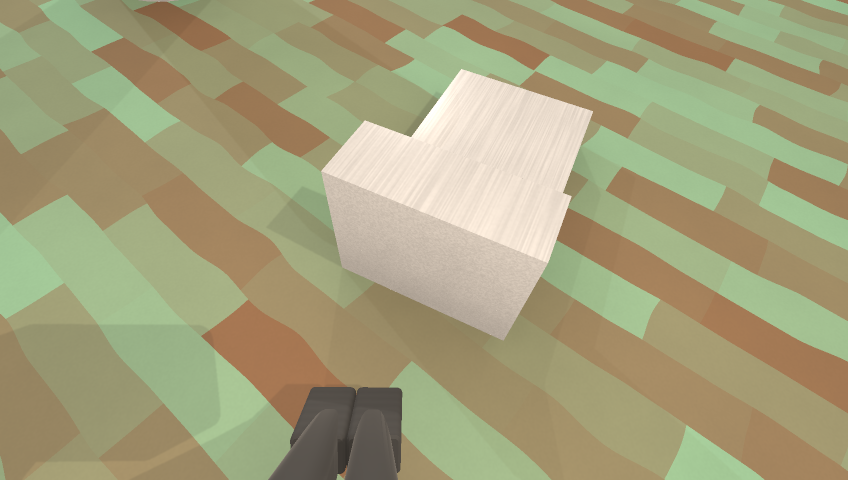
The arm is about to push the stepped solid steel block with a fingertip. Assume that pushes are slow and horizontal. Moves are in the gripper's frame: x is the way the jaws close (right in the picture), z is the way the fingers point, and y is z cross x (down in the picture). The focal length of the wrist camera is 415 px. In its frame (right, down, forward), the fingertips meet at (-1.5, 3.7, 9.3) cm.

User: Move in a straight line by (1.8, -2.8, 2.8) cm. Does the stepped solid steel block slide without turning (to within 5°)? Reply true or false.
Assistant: true
